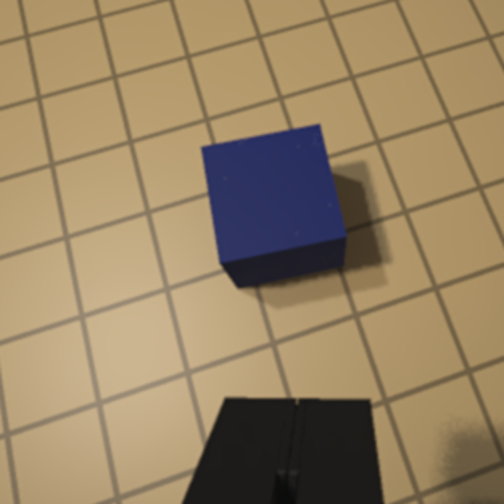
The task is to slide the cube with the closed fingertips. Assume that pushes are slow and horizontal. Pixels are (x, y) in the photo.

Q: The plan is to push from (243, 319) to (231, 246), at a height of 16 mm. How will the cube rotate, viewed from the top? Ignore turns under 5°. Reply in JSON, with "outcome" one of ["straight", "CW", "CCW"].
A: {"outcome": "CW"}
